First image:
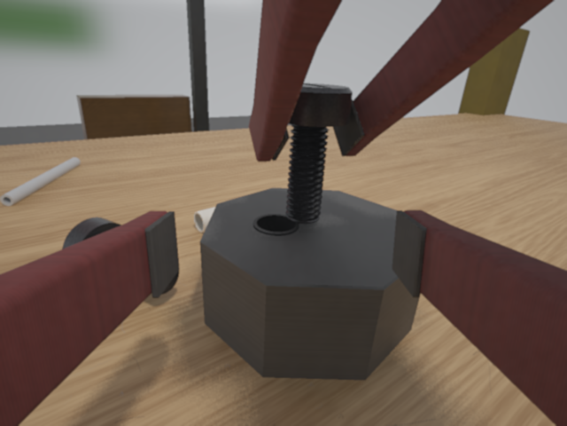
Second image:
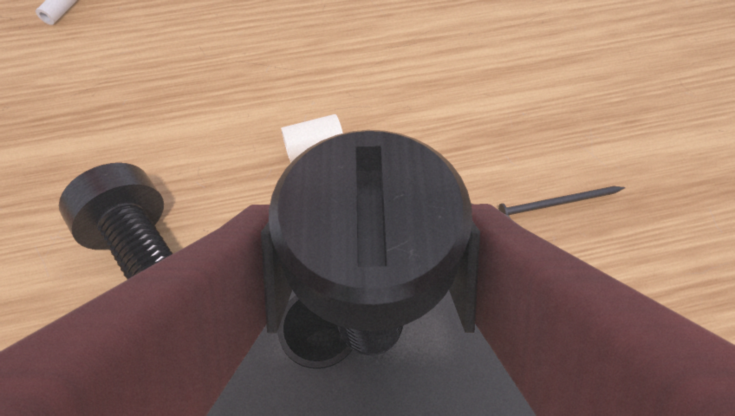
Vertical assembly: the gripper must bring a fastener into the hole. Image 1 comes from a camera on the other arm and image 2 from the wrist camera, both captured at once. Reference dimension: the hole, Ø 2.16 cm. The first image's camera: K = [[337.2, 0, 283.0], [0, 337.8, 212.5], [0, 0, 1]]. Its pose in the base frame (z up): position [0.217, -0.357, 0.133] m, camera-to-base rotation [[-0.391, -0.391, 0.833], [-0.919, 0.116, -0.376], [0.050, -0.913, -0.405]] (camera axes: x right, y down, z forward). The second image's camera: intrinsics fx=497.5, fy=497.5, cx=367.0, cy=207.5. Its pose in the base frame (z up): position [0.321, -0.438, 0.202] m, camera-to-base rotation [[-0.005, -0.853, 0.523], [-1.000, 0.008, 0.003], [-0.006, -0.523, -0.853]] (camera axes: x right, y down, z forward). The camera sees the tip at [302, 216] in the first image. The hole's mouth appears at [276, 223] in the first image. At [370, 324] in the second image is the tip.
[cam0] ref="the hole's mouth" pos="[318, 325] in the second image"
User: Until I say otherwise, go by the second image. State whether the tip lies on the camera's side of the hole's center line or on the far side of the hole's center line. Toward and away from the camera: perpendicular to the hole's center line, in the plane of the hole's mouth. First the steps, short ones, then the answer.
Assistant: The second image: tip at [370, 324], hole at [318, 325]
The first image: tip at [302, 216], hole at [276, 223]
Let g be the gap along the axis, d the offset away from the second image's camera, and s the offset to the right in the second image
s ≈ 15.7 mm
In the second image it looks -4.2 mm out along the axis: 0.33 g + 0.93 d - 0.14 s = -4.2
In the first image it looks 4.2 mm out along the axis: 0.9 g + 0.37 d + 0.23 s = 4.2
Solving: g = 1.8 mm, d = -2.8 mm
Final answer: Camera's side
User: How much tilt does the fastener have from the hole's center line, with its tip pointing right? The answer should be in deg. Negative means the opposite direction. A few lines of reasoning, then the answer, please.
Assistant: Tip at [370, 324]
50 mm back along its center line: [370, 249]
If it were straight, that would be at [370, 249]
The difference has a component of 0.0 px left
At about 4.6 px/mm, that's 0.0 / 4.6 = 0.0 mm
Its tail end leans asin(0.0 / 50) = 0° that way
Final answer: 0
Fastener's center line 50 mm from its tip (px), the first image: [310, 126]
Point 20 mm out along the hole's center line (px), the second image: [312, 302]
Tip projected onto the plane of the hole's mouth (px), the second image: [370, 325]
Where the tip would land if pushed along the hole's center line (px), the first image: [302, 219]
